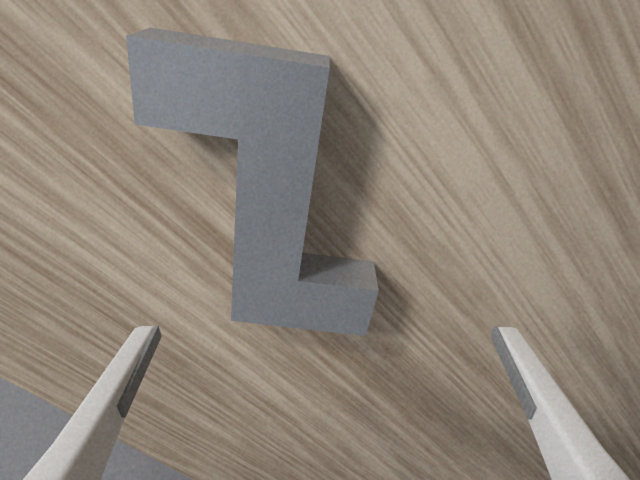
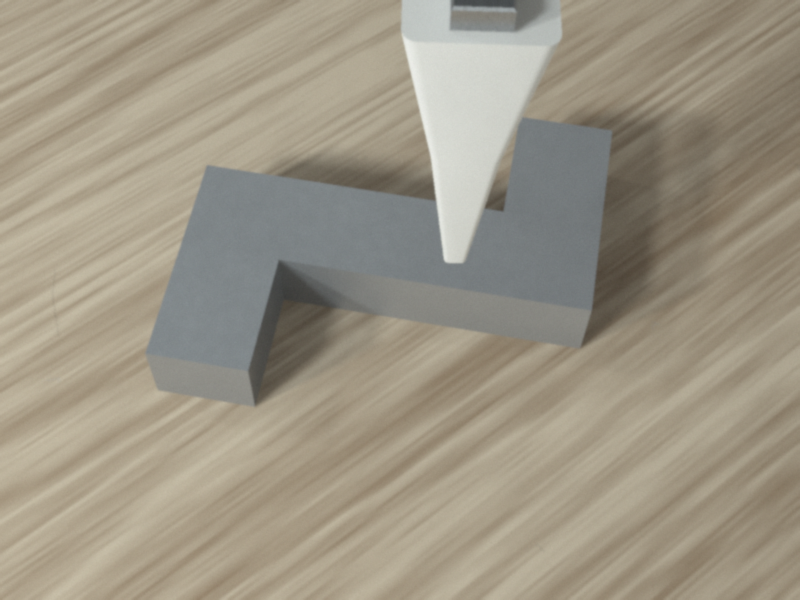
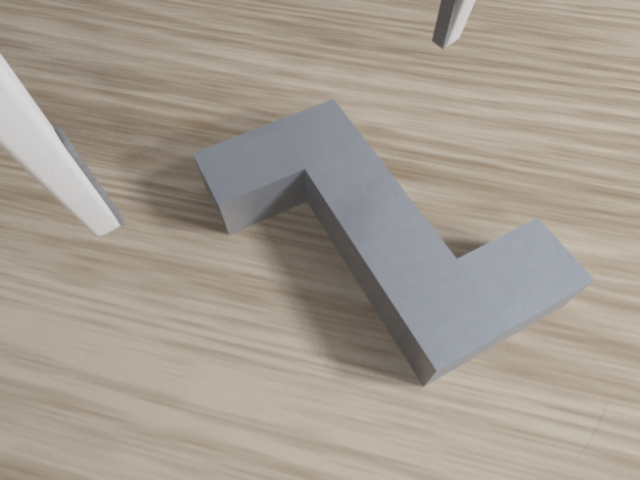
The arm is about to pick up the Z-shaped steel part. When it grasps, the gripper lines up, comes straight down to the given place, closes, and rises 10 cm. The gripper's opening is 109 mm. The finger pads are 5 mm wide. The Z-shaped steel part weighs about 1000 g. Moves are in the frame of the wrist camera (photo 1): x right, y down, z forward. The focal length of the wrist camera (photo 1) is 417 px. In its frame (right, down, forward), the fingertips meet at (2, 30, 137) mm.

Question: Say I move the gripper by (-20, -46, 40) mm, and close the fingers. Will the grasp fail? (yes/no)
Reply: no
